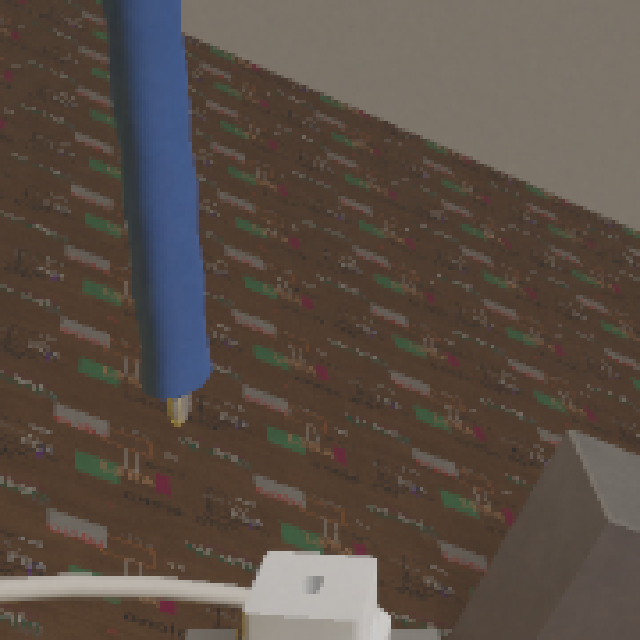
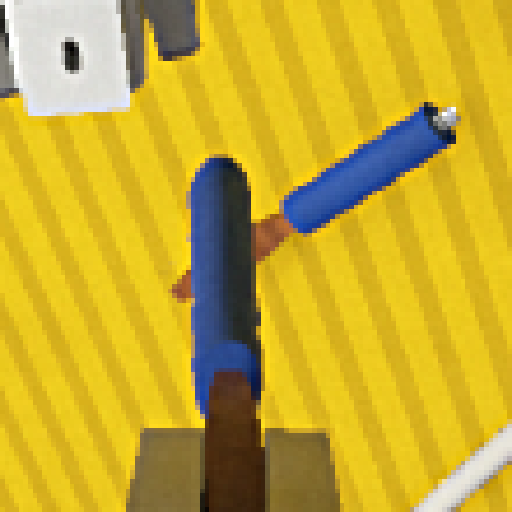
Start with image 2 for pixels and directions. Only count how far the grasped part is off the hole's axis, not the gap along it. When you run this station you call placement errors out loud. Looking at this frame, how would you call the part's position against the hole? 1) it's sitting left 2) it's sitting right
2
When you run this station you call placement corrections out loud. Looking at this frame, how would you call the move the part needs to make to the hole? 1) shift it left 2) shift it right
1
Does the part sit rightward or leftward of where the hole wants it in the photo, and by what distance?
Rightward, 15.7 mm
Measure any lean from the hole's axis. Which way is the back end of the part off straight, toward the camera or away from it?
Toward the camera, by 6°.
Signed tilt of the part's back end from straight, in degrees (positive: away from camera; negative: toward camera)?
-6°
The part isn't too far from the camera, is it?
Yes, it is.
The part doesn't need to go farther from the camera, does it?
No, it doesn't.
